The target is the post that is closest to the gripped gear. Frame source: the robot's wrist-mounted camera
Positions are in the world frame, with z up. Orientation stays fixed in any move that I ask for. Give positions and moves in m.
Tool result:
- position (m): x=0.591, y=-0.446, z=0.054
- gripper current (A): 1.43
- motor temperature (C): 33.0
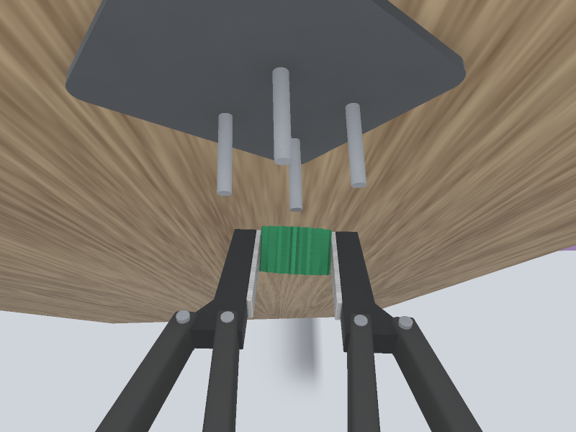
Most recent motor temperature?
33.0 C
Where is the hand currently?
x=0.591, y=-0.446, z=0.054
